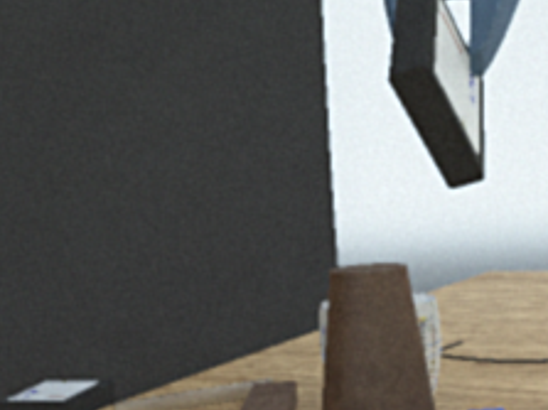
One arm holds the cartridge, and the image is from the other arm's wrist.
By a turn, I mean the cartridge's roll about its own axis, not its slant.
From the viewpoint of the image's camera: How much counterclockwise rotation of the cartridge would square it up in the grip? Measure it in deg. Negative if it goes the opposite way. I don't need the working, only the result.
-17
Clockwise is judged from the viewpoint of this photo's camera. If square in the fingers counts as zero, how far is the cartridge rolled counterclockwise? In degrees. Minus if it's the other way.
17
